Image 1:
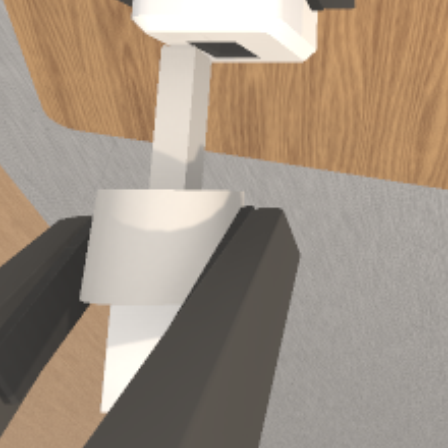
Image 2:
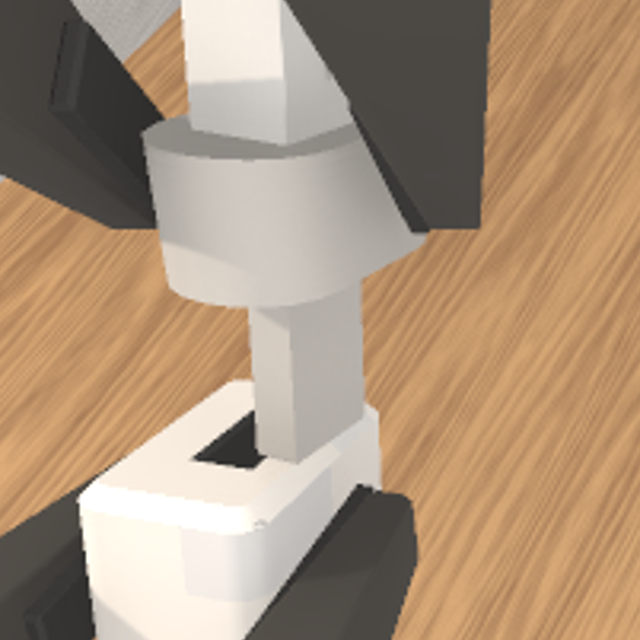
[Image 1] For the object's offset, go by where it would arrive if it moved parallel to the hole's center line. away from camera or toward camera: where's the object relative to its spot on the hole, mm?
away from camera, 3 mm
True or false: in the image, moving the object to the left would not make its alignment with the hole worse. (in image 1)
False
